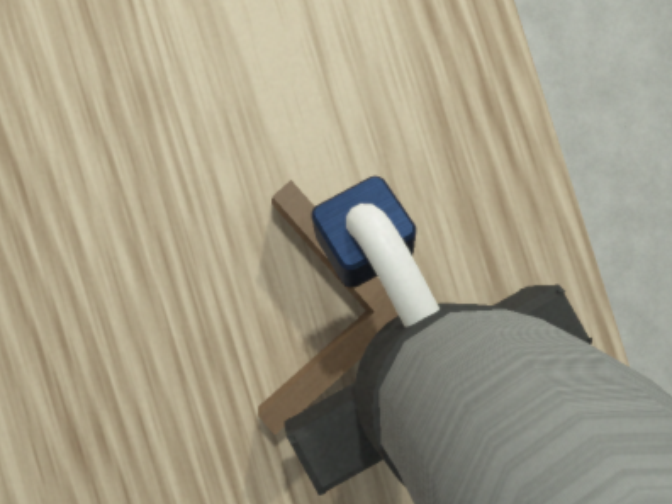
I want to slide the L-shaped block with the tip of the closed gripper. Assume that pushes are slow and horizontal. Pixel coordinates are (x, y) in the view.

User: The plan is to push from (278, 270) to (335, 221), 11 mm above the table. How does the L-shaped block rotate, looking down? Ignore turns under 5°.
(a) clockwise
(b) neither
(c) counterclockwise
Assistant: a
